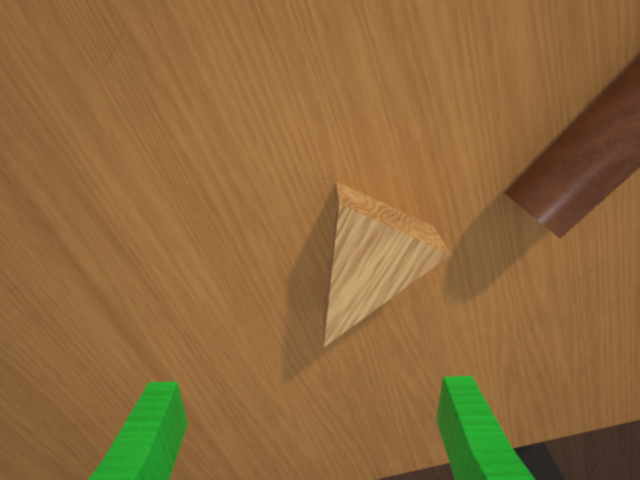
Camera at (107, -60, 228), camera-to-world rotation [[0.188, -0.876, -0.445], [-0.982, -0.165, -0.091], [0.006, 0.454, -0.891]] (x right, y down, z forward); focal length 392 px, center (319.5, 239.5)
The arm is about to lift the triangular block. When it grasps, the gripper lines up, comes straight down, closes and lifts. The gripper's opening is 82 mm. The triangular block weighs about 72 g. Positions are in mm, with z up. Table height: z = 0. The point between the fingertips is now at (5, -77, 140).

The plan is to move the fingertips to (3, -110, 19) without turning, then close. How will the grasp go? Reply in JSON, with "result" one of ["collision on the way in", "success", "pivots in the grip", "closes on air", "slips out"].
{"result": "collision on the way in"}

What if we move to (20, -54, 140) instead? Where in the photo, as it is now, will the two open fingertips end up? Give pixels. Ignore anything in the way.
(104, 358) and (379, 353)

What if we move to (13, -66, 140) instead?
(148, 382) and (413, 377)

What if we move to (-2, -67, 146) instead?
(142, 433) and (405, 428)

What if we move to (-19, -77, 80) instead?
(219, 335) and (389, 332)

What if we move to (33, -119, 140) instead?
(329, 357) and (605, 351)

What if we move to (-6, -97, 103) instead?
(257, 356) and (452, 352)

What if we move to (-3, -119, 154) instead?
(304, 478) and (572, 473)

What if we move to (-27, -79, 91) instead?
(217, 365) and (392, 362)
